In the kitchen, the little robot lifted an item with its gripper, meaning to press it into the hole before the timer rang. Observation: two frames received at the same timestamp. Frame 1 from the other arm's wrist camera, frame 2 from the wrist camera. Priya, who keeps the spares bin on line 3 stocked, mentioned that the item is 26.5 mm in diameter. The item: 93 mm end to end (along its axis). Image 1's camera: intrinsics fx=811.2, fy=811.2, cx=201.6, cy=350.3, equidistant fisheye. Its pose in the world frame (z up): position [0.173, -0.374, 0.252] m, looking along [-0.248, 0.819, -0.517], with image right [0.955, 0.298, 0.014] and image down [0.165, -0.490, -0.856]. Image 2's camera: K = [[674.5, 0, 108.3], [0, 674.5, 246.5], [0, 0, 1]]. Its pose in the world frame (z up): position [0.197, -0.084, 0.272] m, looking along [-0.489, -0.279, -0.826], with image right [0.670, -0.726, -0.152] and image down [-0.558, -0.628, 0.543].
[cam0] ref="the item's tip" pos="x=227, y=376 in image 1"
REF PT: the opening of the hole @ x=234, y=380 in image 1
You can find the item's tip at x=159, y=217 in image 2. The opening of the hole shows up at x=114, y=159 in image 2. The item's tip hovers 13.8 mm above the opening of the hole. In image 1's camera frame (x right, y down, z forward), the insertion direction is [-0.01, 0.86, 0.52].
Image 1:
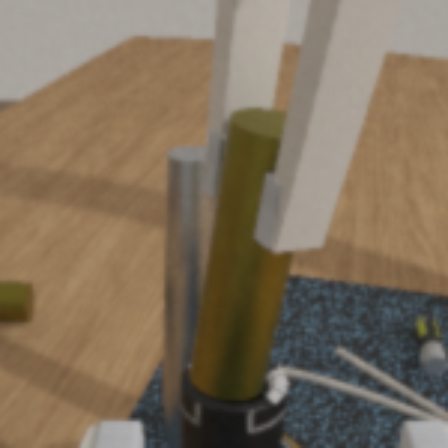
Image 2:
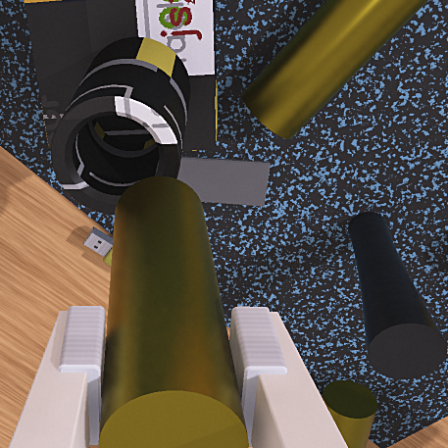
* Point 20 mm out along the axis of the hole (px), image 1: x=236, y=334
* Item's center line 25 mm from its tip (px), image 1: x=238, y=316
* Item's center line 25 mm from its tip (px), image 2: x=161, y=259
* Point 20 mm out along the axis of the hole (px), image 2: x=104, y=190
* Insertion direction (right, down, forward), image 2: [0.15, -0.54, 0.83]
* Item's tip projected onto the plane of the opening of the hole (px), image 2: x=163, y=195
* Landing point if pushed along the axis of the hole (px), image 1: x=226, y=409
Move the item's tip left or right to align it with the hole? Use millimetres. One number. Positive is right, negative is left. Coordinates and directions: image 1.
2.5
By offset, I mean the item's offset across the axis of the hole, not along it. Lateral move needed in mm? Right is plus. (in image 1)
2.5 mm
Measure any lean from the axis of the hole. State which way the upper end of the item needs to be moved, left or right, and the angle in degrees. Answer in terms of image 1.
Left, 7.2 degrees
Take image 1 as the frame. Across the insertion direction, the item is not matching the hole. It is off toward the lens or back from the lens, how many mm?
Toward the lens, 18.9 mm.
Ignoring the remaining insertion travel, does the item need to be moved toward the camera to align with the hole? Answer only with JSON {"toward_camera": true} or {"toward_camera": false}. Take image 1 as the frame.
{"toward_camera": false}
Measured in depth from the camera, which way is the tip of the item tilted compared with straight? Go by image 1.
Away from the camera
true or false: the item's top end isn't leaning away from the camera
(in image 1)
true
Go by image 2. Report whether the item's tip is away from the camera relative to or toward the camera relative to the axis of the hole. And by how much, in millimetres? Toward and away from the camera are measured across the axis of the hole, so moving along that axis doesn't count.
Away, 8.0 mm
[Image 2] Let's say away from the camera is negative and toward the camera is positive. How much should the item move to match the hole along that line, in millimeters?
+8.0 mm
